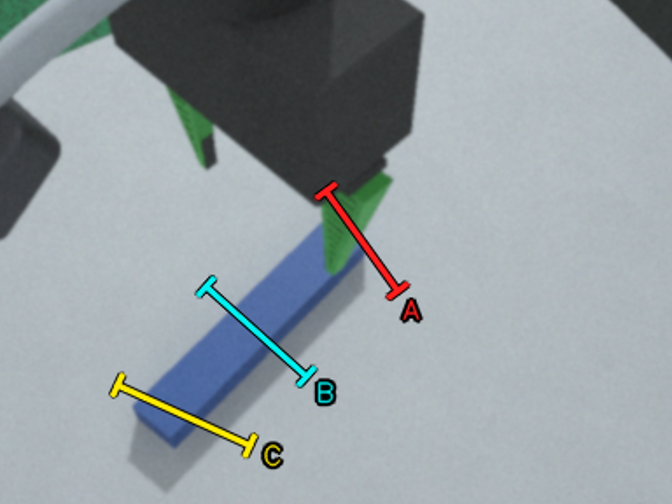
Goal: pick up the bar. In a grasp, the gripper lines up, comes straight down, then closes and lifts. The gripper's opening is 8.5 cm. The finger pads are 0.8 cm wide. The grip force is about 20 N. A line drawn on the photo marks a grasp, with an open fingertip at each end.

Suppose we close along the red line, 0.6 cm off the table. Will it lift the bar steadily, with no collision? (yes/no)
no
